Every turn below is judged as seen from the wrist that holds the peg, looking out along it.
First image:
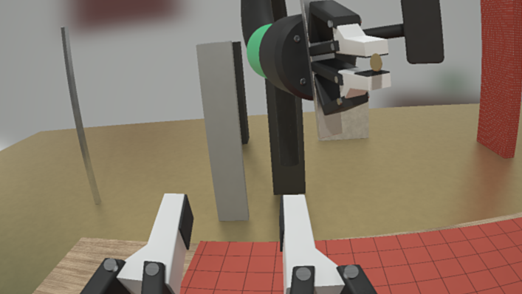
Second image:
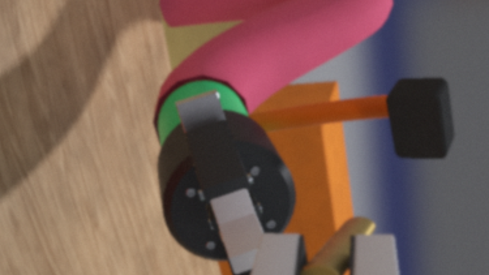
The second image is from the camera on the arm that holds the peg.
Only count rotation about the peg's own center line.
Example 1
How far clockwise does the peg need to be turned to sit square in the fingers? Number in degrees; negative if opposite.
8
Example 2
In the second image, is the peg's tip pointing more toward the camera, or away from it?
Away
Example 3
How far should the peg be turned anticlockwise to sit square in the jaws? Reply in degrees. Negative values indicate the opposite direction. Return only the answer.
-8
